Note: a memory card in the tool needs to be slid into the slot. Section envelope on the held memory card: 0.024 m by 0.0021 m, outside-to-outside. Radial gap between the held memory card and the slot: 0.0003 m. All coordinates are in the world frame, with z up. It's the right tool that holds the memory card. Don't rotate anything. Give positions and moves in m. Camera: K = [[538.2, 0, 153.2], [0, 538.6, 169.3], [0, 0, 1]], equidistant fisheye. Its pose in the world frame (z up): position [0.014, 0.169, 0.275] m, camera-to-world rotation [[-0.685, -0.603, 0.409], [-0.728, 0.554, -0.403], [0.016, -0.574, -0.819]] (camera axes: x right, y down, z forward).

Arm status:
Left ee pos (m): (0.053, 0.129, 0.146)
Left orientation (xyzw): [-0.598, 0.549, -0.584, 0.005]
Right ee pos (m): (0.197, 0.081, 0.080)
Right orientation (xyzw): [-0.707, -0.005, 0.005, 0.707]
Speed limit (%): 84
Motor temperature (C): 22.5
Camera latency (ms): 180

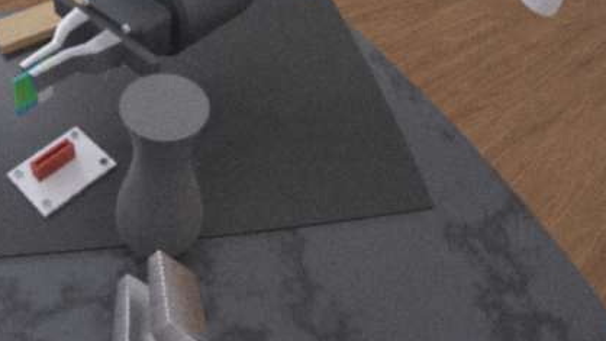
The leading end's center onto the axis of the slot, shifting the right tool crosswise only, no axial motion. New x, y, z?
(0.191, 0.081, 0.080)
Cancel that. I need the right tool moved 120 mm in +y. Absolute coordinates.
(0.197, 0.201, 0.080)
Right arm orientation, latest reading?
[-0.707, -0.005, 0.005, 0.707]
